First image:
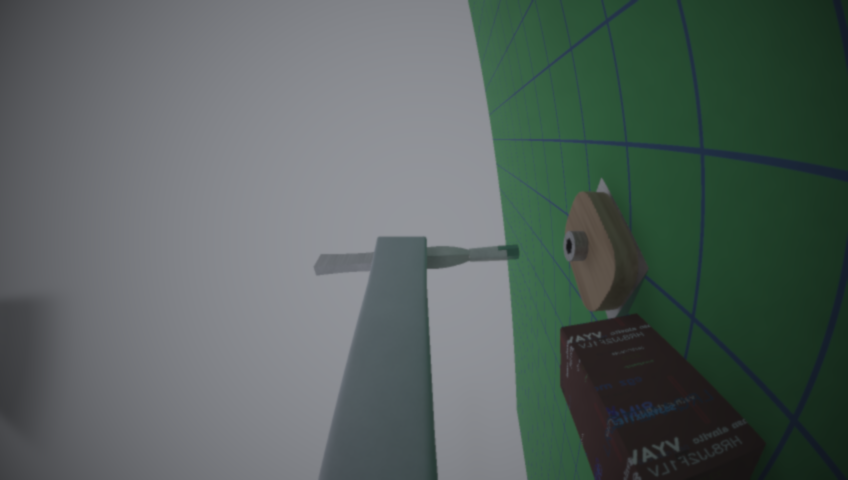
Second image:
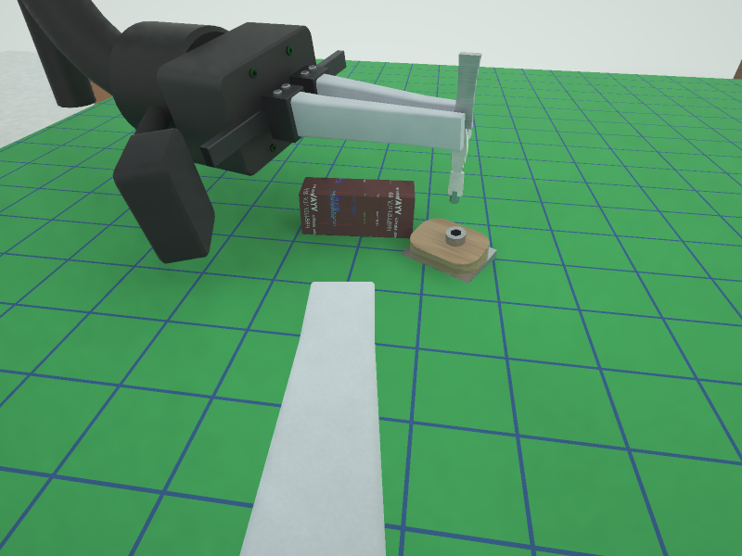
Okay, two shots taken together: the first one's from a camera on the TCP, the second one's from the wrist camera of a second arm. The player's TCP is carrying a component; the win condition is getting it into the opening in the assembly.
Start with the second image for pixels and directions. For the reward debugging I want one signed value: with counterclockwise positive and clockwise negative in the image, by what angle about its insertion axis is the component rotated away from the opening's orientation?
18.8°
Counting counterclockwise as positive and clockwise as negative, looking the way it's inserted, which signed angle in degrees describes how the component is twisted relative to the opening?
18.8°
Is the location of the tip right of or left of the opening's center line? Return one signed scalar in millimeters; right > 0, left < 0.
-1.7
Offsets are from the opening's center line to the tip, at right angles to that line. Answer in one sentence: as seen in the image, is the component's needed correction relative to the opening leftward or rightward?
Its needed correction is rightward.
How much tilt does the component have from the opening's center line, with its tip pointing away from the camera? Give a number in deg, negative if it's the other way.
-4.9
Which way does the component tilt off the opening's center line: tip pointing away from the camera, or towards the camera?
towards
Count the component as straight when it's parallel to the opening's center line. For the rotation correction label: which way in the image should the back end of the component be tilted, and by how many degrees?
Left, 3.5°
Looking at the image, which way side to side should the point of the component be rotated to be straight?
Right
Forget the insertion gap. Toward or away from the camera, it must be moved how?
Toward the camera
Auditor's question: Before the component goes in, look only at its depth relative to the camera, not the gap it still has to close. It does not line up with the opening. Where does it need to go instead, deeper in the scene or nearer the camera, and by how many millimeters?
Nearer the camera, 1.4 mm
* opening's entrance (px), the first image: (568, 246)
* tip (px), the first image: (518, 251)
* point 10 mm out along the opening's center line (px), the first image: (544, 246)
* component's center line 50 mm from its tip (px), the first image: (384, 260)
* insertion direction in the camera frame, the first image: [1.00, 0.00, -0.01]
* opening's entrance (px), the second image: (456, 232)
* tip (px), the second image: (454, 201)
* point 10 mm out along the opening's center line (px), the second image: (456, 219)
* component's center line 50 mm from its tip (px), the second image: (463, 112)
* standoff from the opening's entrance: 20.9 mm
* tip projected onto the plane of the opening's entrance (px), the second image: (453, 231)
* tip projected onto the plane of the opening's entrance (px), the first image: (570, 251)
